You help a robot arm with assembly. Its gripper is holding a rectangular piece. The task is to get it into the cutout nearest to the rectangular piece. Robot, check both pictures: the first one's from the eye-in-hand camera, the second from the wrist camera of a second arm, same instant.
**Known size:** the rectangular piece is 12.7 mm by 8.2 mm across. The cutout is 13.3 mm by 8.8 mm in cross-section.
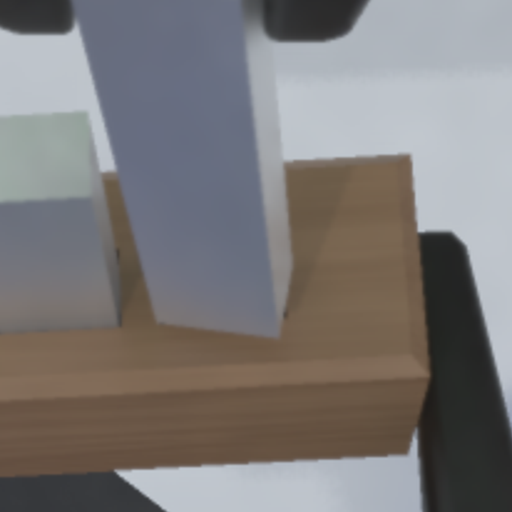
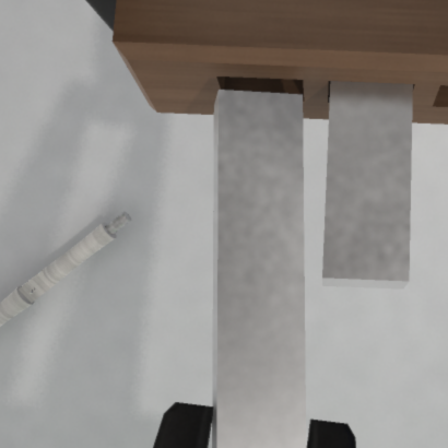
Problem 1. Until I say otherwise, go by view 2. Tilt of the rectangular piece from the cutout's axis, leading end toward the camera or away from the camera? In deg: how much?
4° toward

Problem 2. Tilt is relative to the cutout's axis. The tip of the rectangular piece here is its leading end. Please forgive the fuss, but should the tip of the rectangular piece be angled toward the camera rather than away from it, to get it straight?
No

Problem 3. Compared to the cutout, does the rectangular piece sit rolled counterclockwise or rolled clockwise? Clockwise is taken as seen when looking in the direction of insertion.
Clockwise

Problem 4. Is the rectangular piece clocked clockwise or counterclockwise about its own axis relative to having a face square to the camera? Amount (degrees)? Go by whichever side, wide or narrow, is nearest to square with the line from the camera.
8° clockwise

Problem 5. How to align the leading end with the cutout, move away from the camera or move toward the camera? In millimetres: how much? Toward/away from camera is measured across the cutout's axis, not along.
2.5 mm away

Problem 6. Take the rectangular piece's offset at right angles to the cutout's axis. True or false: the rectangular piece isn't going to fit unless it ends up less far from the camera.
False

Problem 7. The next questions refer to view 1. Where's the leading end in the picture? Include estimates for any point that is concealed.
(224, 294)

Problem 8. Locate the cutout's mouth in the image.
(220, 281)

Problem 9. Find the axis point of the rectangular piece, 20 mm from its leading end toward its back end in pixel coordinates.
(207, 196)

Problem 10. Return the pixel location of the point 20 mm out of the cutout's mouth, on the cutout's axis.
(216, 198)

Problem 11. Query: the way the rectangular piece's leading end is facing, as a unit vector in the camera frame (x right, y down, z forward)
[0.11, 0.32, 0.94]

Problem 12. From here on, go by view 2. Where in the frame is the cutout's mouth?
(261, 89)

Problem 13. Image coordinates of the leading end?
(257, 100)

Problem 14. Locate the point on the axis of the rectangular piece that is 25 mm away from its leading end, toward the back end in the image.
(257, 260)

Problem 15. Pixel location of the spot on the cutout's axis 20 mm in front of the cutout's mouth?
(254, 211)

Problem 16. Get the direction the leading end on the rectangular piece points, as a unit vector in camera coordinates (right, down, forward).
[-0.01, -0.99, 0.13]

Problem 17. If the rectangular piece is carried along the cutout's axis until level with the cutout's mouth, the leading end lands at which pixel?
(258, 82)

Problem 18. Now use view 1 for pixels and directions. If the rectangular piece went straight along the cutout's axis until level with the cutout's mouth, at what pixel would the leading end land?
(225, 304)

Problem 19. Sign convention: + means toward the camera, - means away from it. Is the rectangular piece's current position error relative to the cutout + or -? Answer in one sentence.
The error is +.
